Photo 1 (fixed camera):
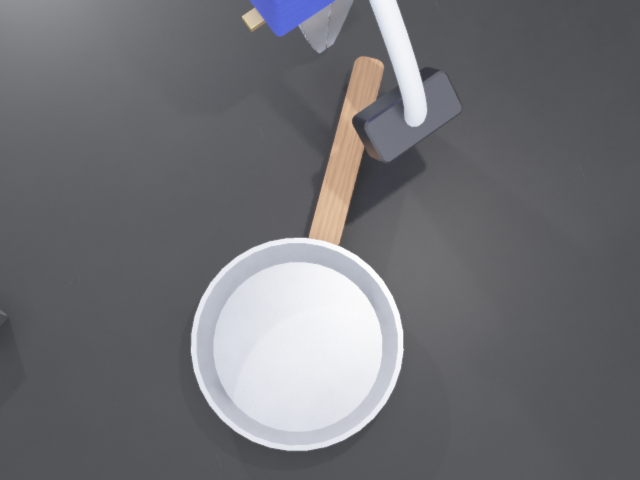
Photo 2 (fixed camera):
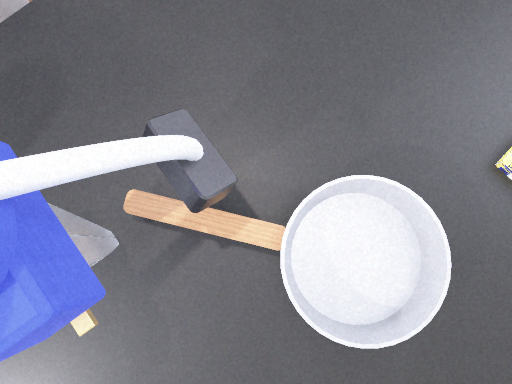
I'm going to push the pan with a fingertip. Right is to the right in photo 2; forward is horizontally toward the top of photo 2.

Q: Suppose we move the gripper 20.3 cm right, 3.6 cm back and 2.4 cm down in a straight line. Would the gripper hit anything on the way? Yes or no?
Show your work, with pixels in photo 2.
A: Path of the gripper's tip: (114, 238) to (335, 277)
Height above the table: 2.1 cm to -0.3 cm
After 14.5 cm, a finger hits the pan at (284, 280).
Answer: Yes
